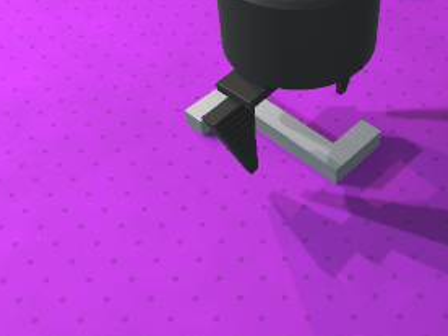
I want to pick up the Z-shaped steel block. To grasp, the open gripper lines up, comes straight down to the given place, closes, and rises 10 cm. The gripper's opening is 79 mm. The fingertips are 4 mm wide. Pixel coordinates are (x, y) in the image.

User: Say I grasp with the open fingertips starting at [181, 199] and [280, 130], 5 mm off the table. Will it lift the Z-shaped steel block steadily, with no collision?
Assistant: No.
